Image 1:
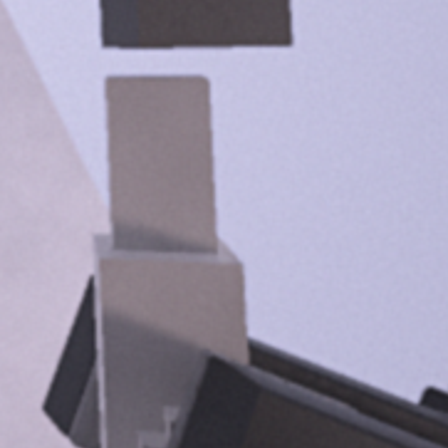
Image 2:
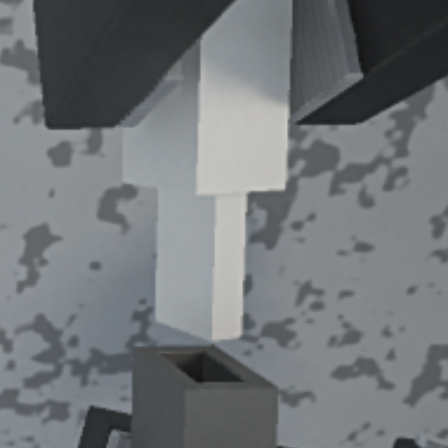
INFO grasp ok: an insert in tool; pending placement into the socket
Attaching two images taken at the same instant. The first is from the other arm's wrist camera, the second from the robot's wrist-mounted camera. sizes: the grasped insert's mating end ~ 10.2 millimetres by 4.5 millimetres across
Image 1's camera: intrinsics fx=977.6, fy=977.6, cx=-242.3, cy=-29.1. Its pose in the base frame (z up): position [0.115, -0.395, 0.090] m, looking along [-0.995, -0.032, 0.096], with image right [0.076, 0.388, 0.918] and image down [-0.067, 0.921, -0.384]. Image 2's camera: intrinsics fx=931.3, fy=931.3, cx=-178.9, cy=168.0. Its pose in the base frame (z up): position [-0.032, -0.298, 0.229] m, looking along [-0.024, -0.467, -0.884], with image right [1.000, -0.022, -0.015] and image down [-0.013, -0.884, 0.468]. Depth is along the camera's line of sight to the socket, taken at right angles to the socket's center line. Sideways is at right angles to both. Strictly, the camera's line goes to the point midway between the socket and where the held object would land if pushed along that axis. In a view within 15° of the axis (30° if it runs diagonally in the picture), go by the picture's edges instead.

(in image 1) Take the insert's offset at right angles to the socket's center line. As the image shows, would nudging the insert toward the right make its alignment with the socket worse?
No

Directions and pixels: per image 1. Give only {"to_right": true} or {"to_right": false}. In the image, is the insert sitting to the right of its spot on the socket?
{"to_right": false}

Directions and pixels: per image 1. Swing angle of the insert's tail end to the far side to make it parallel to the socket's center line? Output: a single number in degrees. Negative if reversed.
0.2

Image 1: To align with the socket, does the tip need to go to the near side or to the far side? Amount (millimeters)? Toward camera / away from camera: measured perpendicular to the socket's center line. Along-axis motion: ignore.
Far side, 3.6 mm

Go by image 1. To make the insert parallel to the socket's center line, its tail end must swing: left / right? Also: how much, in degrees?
Right, 0.1°

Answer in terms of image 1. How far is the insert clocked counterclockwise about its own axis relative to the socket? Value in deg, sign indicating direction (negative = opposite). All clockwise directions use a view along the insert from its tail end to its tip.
17.6

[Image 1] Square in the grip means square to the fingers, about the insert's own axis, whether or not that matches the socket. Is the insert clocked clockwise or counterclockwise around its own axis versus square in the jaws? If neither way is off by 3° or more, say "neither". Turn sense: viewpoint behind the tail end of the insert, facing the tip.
Counterclockwise

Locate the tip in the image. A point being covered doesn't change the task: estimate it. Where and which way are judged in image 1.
(154, 76)

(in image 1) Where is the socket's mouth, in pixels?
(192, 47)

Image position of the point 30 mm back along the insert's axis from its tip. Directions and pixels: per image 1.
(167, 361)

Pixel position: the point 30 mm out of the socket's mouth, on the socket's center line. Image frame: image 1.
(206, 325)

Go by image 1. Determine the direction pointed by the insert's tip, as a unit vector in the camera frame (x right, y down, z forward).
[-0.02, -1.00, 0.07]

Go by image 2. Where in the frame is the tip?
(196, 329)

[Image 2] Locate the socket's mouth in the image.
(200, 365)

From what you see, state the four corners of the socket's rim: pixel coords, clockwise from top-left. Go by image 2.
(159, 352), (203, 351), (246, 380), (197, 381)

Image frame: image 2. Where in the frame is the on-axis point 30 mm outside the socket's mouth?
(208, 116)

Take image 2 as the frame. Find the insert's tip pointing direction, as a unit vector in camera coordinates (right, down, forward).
[0.01, 0.99, 0.10]

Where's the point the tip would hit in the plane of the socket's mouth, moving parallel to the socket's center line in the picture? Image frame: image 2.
(196, 352)

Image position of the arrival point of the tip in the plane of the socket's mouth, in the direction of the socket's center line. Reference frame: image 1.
(153, 48)
